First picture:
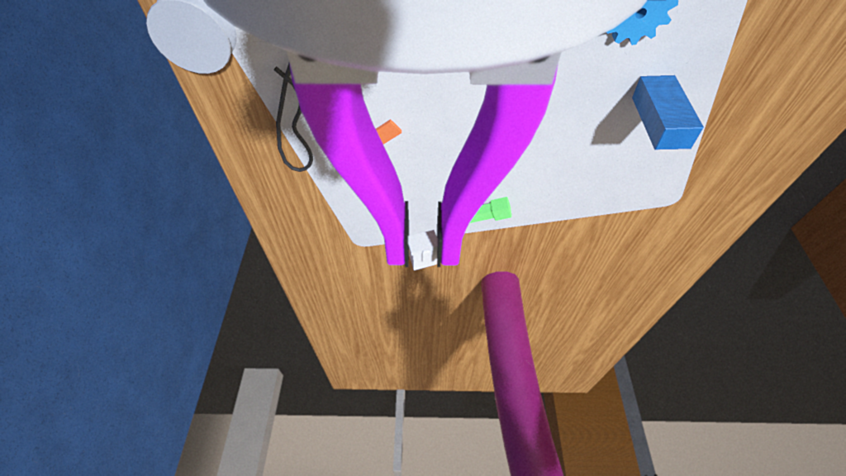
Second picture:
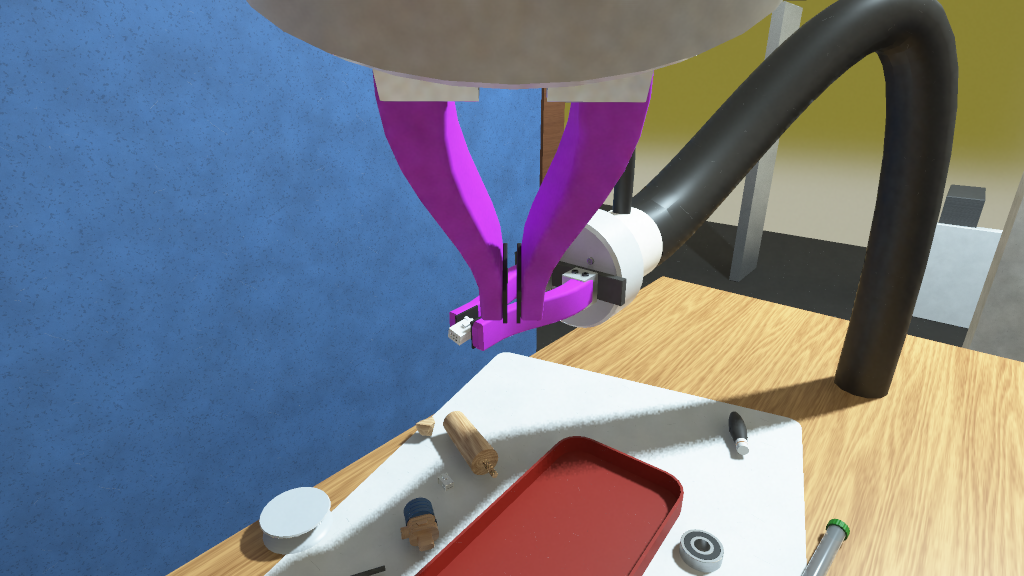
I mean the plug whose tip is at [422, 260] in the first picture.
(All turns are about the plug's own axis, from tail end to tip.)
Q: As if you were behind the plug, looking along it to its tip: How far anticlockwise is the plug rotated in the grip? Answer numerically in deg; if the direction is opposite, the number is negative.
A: +16.8
